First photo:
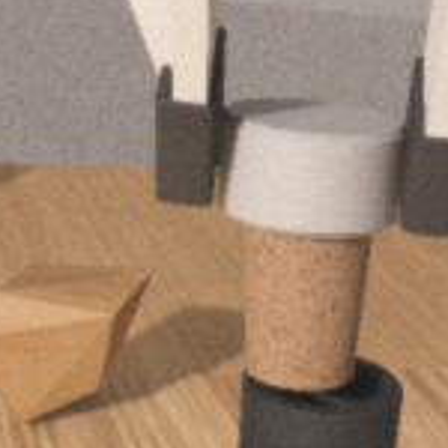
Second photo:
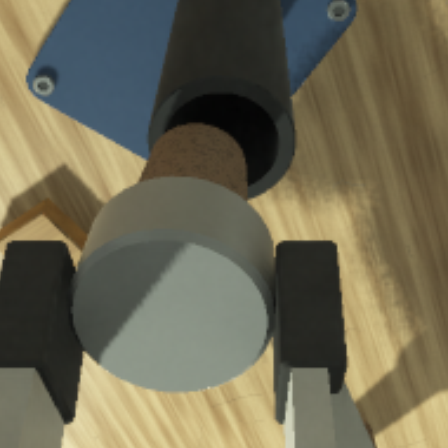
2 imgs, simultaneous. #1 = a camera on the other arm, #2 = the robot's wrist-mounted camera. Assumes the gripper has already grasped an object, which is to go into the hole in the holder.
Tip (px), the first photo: [299, 369]
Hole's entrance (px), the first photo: [324, 380]
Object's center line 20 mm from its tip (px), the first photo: [306, 249]
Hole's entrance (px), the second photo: [221, 144]
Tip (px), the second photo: [197, 167]
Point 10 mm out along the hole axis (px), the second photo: [220, 174]
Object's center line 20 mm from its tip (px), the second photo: [185, 231]
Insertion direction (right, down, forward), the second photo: [0.00, -0.49, 0.87]
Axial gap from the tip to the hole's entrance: 2.8 mm
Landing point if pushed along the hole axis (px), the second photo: [198, 158]
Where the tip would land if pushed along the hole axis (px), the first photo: [298, 385]

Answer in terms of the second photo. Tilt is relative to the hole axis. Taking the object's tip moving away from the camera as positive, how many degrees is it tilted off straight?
2°

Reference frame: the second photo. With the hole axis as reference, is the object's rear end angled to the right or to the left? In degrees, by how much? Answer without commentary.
2° left

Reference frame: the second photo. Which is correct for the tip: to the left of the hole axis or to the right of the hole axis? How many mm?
4.0 mm left

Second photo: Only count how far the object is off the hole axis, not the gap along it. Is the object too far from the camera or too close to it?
Too far from the camera, by 3.5 mm.
